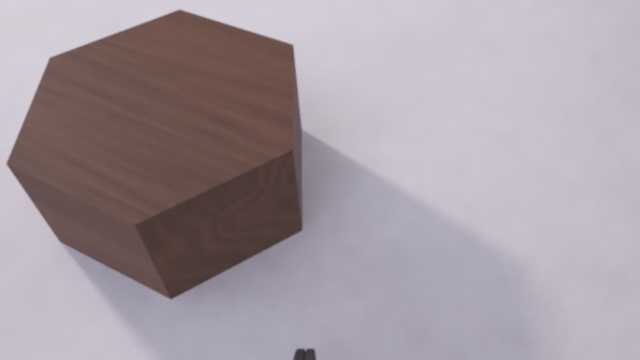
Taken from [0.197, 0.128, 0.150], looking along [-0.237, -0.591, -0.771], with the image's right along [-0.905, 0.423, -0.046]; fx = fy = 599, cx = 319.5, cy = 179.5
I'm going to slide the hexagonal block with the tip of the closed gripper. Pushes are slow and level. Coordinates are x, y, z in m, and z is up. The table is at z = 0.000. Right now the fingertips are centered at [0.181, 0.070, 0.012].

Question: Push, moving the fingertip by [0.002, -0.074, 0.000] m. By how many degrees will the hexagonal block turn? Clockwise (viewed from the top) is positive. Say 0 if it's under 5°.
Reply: -10

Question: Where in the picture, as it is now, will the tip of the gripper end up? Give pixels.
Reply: [204, 155]

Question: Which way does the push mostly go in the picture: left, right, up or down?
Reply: up

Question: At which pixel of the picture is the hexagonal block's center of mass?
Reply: [175, 143]
